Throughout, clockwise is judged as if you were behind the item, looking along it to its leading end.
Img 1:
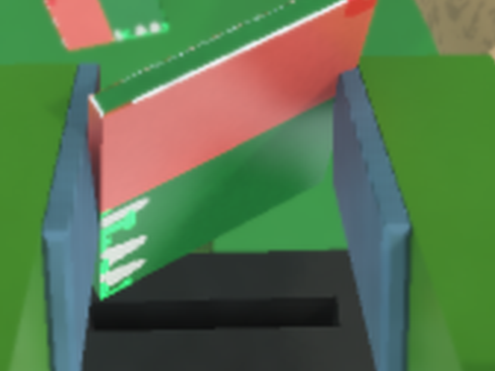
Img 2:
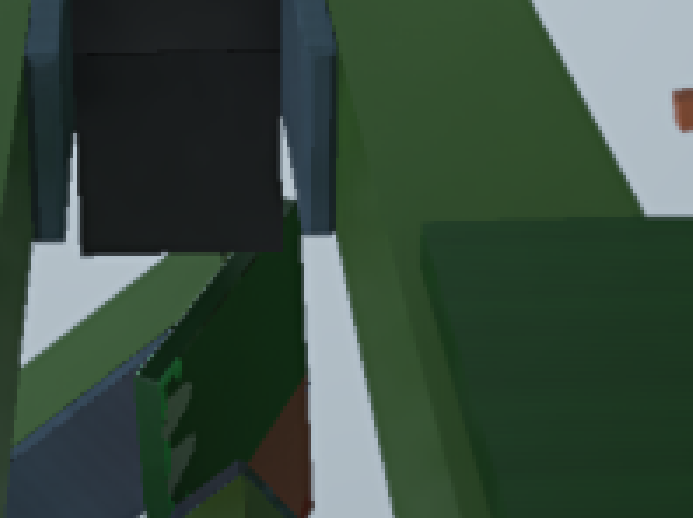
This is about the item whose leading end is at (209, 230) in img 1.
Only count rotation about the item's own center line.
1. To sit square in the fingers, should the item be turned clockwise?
yes

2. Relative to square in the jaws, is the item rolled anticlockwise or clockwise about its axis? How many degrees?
anticlockwise, 30°
